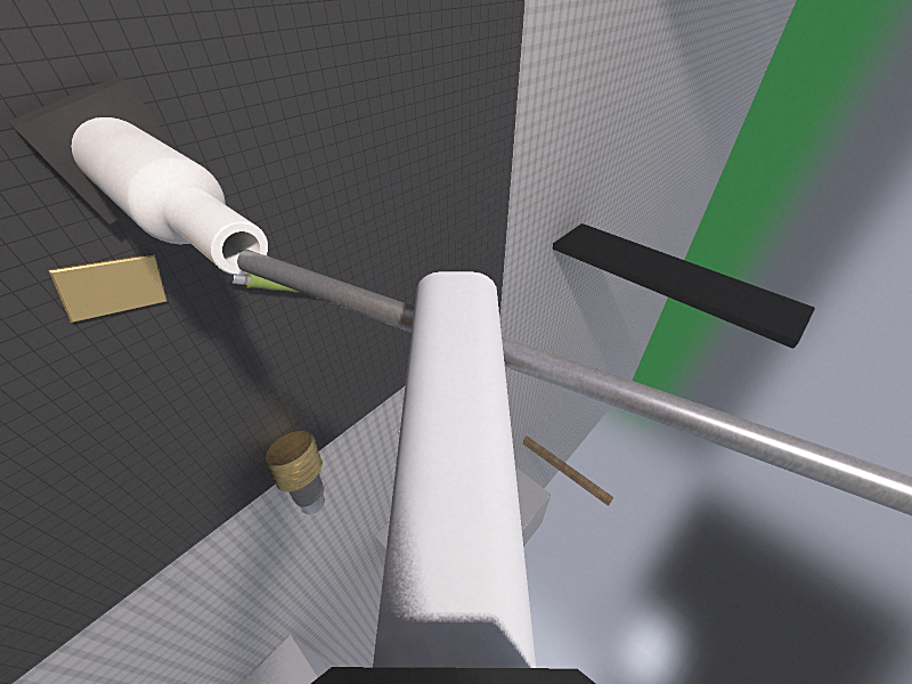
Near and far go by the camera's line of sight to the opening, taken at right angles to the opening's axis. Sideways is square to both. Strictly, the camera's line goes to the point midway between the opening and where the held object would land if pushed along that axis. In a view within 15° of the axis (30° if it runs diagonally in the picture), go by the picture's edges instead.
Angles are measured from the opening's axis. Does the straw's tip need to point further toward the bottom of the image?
No

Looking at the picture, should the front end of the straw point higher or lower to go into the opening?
higher

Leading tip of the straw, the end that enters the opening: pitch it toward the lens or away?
Away

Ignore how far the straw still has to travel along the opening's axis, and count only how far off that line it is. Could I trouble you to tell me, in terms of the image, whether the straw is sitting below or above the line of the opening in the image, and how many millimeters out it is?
Below, 1 mm
